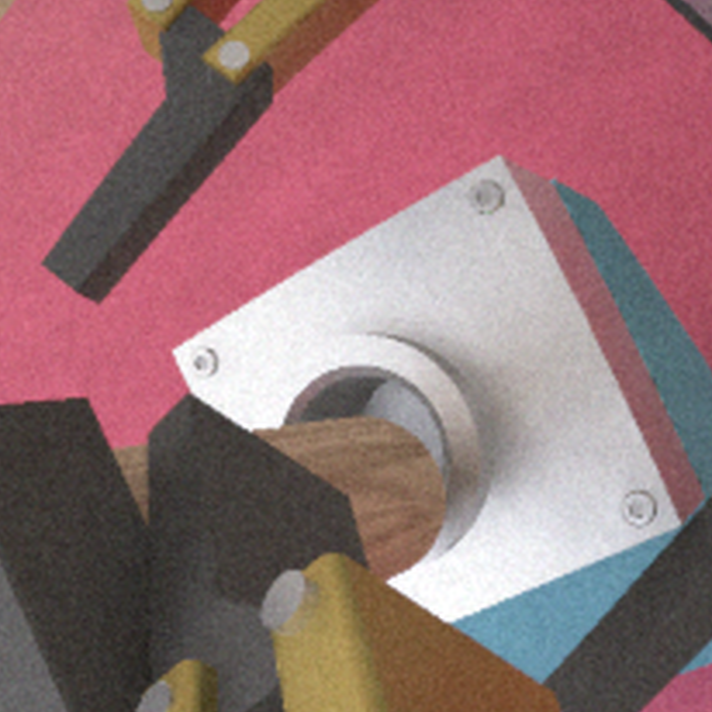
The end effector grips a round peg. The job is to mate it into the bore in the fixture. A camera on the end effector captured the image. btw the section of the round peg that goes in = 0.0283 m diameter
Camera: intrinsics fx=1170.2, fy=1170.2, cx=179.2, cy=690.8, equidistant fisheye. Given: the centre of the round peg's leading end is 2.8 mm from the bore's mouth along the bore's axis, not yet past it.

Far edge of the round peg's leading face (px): x=310, y=515
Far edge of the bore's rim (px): x=291, y=480
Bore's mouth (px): x=361, y=458
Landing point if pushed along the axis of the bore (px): x=377, y=495
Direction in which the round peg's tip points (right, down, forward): [0.50, -0.25, 0.83]
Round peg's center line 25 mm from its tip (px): x=312, y=514
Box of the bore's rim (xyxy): [287, 376, 439, 539]
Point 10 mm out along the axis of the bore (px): x=338, y=464
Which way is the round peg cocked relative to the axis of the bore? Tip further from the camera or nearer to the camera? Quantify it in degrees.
2° further
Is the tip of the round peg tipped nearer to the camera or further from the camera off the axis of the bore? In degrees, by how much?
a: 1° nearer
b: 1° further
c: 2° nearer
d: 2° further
d
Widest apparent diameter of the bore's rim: 165 px
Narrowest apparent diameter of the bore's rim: 150 px
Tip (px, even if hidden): x=371, y=497
